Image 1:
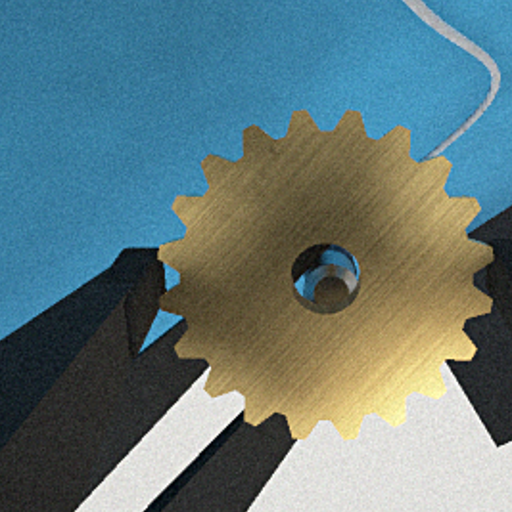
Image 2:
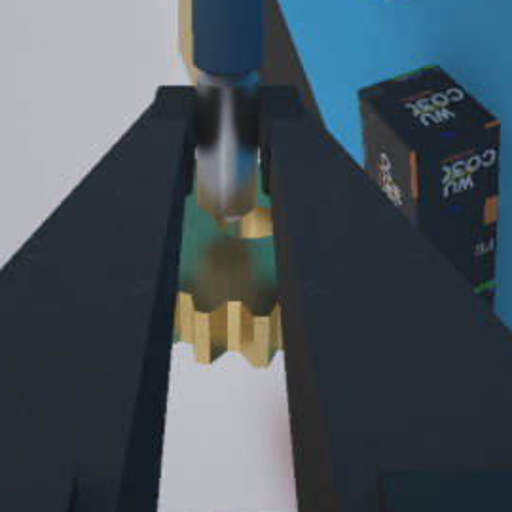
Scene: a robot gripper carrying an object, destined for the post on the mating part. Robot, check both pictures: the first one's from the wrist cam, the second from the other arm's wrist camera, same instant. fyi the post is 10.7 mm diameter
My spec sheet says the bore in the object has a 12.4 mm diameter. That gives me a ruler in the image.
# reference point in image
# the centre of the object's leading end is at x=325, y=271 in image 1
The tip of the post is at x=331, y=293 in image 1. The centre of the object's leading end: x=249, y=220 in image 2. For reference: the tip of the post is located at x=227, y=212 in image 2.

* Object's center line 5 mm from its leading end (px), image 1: x=325, y=275
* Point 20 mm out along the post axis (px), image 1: x=332, y=313
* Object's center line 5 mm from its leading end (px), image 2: x=248, y=244
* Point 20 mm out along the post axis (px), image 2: x=227, y=306
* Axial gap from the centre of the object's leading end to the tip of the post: 3.2 mm
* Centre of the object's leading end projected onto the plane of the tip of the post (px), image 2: x=249, y=205
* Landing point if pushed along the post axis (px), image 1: x=325, y=269
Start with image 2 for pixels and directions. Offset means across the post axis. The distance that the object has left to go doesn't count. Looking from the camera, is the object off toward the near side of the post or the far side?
Far side
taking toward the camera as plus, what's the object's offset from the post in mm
-2.6 mm
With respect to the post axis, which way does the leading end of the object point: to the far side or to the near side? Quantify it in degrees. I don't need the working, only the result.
0°
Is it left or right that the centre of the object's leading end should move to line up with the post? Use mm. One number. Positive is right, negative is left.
-3.9
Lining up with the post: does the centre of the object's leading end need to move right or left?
Left
